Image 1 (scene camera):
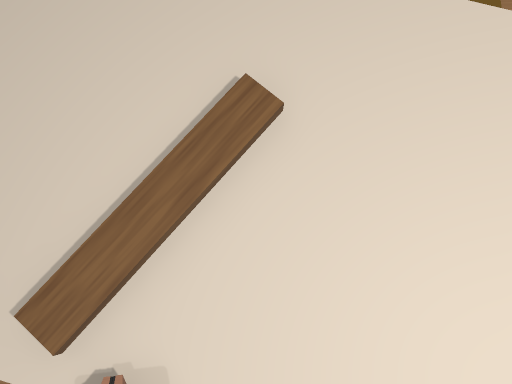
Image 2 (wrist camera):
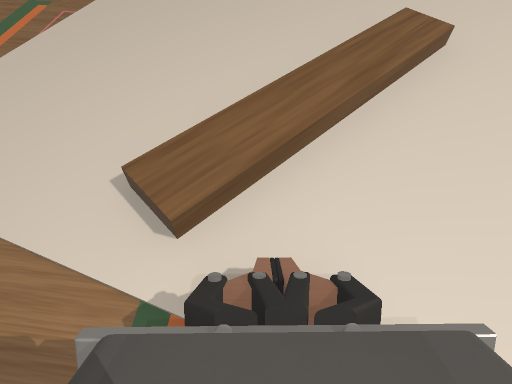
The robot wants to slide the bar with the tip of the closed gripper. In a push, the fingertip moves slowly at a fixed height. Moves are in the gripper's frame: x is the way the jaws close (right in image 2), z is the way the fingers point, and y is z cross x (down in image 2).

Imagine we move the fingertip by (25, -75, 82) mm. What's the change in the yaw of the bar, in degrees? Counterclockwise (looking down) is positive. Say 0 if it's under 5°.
-9
